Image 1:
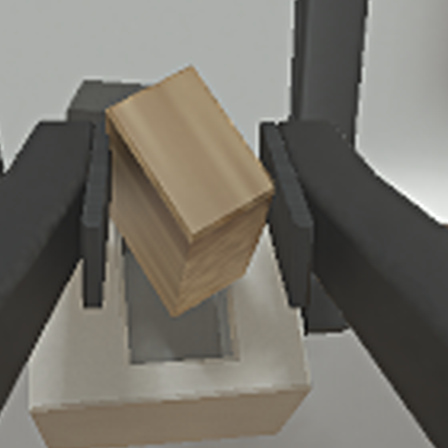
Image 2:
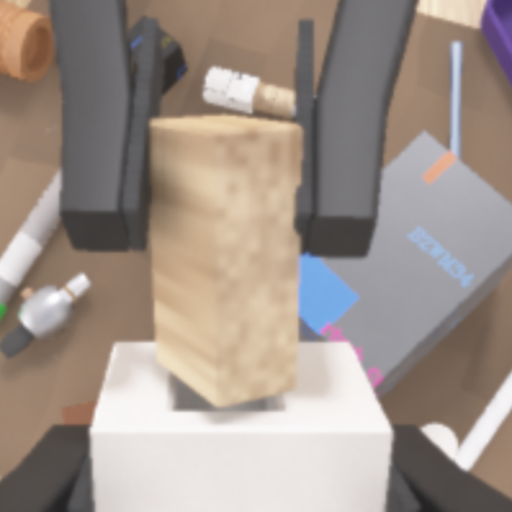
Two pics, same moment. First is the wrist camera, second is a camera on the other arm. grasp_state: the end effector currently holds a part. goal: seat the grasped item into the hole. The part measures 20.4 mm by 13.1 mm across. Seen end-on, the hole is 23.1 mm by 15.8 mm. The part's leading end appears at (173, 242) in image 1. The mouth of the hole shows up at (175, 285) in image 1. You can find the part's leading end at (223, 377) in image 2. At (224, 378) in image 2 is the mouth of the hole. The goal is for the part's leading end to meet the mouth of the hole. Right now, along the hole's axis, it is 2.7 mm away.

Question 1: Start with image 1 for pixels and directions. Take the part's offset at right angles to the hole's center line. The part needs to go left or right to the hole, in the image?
Right
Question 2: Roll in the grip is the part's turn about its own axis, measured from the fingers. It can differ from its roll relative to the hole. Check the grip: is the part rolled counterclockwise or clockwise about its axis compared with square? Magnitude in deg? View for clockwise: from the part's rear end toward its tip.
Counterclockwise, 31°
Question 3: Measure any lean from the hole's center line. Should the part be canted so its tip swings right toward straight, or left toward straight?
Right
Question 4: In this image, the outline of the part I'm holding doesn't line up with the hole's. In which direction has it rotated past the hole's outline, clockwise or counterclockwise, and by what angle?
Counterclockwise, 27°.
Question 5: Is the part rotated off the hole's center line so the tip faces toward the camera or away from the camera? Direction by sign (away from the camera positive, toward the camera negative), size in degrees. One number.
1
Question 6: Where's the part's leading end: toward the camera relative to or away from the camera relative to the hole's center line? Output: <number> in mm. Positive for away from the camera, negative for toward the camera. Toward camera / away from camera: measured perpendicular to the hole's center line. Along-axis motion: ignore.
5.9
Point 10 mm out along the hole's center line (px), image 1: (177, 265)
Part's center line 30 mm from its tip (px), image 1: (187, 169)
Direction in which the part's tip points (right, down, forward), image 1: [-0.05, 0.48, 0.88]
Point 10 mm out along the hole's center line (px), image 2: (224, 319)
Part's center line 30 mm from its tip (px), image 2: (220, 176)
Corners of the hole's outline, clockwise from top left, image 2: (176, 352), (267, 352), (279, 409), (172, 409)
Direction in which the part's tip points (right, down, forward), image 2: [0.03, 0.93, 0.37]
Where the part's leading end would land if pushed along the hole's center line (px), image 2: (223, 393)
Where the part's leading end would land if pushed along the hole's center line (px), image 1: (173, 248)
